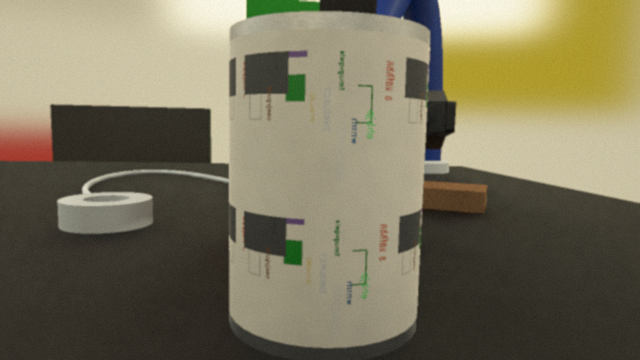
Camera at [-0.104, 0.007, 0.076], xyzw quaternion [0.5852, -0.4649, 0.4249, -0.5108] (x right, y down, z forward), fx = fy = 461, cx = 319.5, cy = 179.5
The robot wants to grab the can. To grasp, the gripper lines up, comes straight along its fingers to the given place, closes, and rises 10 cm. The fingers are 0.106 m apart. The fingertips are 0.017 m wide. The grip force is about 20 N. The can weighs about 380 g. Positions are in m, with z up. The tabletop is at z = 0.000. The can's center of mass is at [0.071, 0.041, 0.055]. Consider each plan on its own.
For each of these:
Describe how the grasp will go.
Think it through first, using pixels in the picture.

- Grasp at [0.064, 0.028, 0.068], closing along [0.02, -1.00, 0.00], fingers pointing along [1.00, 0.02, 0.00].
Open fingertips: [220, 145] and [510, 154]
Their height above the table: 0.068 m
Way in: clear.
The fingers overlap it by 0.029 m from their tips.
Width at the pads: 0.070 m
Once gripped, the pads press on it about 20° from head-on.
Weight: about 380 g
Center of mass: [326, 180]
The pads can hold that.
Answer: It's held firmly, and lifts cleanly.

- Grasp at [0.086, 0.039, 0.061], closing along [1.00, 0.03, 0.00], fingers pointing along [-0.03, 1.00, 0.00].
Open fingertips: [314, 175] and [351, 155]
Their height above the table: 0.061 m
Way in: clear.
The fingers overlap it by 0.035 m from their tips.
Width at the pads: 0.072 m
Once gripped, the pads press on it about 10° from head-on.
Weight: about 380 g
Center of mass: [326, 180]
The pads can hold that.
Answer: It's held firmly, and lifts cleanly.
